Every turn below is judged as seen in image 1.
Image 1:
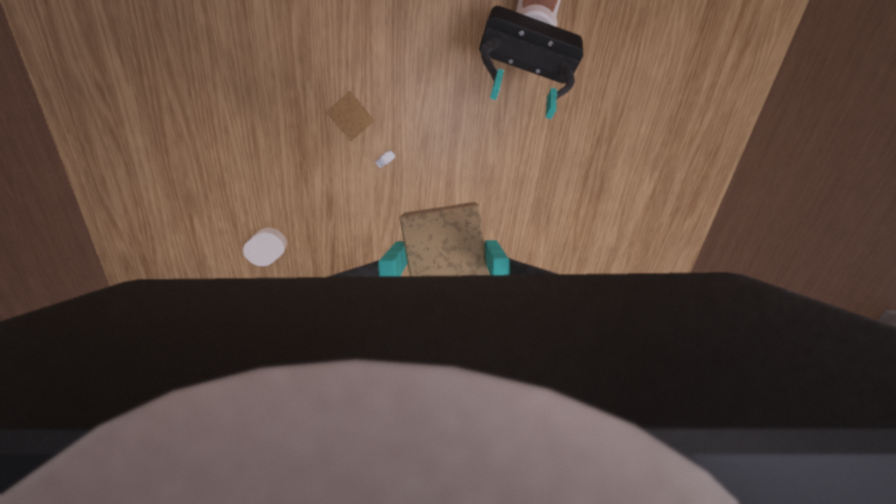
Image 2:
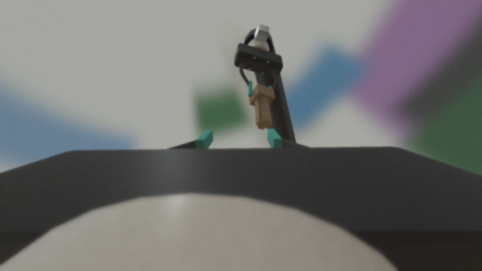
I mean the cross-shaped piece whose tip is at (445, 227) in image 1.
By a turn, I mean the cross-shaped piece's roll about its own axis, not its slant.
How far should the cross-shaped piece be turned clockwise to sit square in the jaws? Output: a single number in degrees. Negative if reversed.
7
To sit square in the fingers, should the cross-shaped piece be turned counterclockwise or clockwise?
clockwise
